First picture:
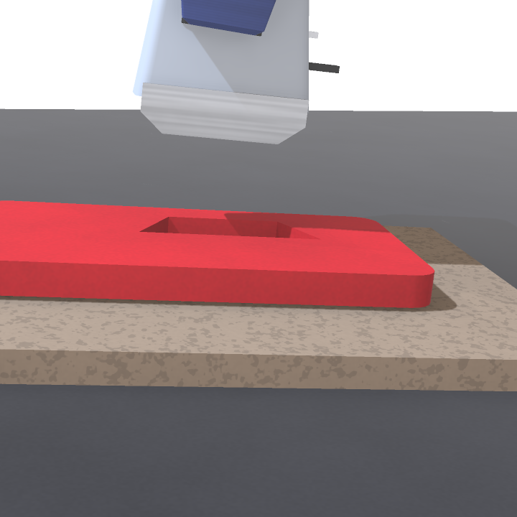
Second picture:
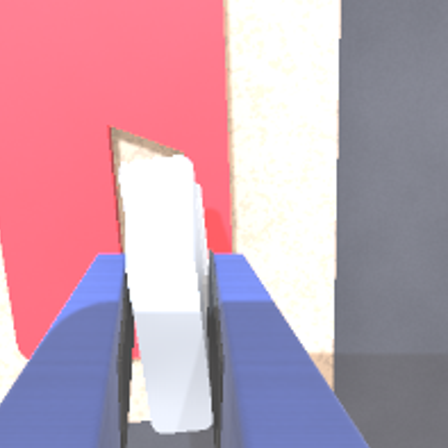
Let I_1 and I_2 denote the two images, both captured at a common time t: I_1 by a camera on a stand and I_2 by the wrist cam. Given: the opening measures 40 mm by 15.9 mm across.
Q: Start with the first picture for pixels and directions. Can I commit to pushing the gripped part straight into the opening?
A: Not yet. Tilt the gripped part's back end 2.3 degrees to the left, pivoting on its leading end. Turn it 3.1 degrees clockwise, as seen from its back end. Shift the gripped part 3.7 mm to the right and 3.9 mm nearer to the camera. Then slide it straight in.

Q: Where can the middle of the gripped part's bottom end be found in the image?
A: [217, 135]

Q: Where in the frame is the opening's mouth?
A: [227, 227]

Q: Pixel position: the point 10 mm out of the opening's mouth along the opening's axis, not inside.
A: [230, 183]

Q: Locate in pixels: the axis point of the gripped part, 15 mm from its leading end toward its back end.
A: [224, 68]

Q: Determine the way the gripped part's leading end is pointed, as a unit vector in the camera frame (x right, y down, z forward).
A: [-0.12, 0.96, 0.25]

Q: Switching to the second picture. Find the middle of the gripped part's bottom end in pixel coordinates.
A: [170, 235]

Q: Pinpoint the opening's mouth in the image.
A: [151, 209]

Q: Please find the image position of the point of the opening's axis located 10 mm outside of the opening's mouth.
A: [150, 229]

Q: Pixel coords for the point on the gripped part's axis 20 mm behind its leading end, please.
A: [171, 293]

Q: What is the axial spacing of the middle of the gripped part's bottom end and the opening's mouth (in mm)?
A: 19.8 mm

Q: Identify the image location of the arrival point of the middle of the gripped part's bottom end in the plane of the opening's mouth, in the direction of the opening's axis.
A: [170, 194]

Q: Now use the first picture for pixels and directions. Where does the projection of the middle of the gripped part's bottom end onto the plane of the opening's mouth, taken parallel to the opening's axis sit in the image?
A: [211, 222]

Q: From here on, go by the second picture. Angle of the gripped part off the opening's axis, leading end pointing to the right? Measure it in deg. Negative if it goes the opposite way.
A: -0.3
